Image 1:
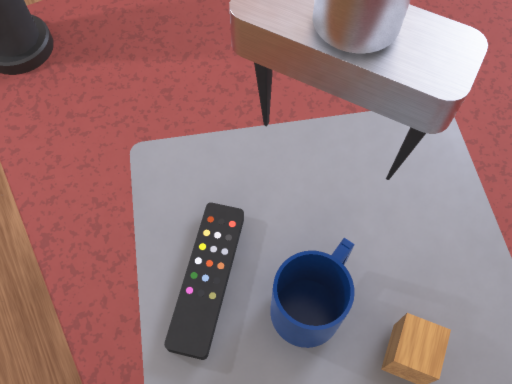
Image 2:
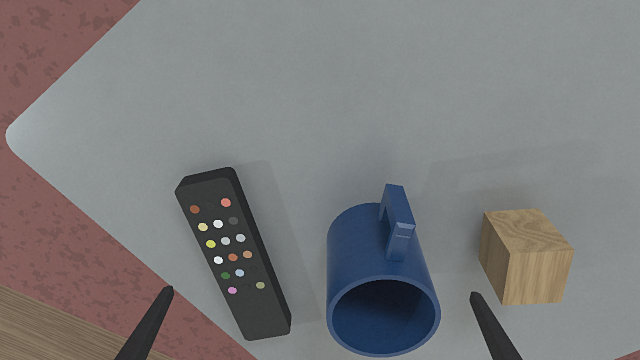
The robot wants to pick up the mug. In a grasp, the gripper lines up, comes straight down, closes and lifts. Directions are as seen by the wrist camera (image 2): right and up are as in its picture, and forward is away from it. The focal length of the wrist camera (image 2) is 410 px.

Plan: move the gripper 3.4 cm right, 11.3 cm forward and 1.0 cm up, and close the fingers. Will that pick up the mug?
Yes

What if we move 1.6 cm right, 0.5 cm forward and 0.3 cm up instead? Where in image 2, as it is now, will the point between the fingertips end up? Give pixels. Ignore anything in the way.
(362, 282)

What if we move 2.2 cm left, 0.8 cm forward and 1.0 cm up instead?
(264, 261)

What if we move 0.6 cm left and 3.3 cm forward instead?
(308, 272)

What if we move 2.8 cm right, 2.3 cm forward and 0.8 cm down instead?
(387, 296)

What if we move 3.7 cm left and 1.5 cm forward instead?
(229, 282)

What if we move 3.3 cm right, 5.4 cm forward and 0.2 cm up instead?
(387, 258)
